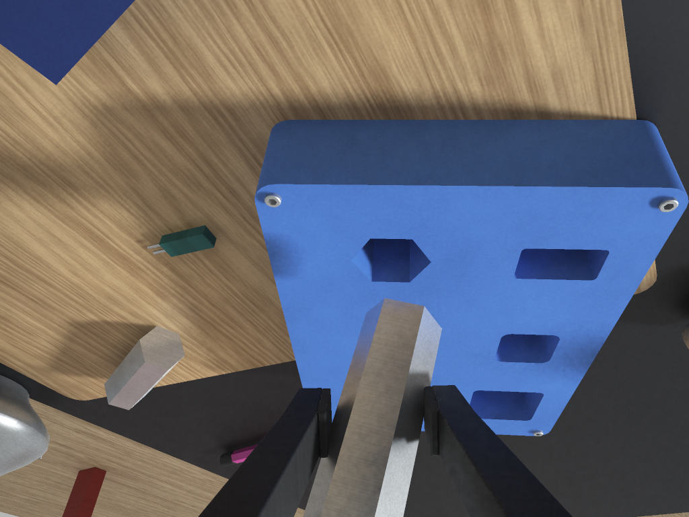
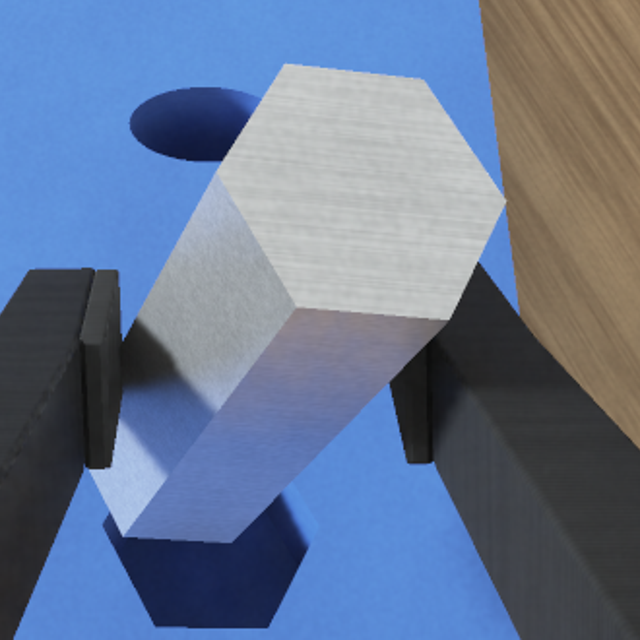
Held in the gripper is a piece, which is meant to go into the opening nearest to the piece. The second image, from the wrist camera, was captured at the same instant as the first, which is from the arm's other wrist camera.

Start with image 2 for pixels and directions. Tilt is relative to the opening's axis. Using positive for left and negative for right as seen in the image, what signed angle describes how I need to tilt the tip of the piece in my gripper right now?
-12.1°
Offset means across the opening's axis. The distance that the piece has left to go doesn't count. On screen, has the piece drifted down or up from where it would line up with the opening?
Up
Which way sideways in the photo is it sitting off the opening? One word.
left
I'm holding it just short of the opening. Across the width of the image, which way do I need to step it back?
To the right.
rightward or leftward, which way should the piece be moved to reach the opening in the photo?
rightward
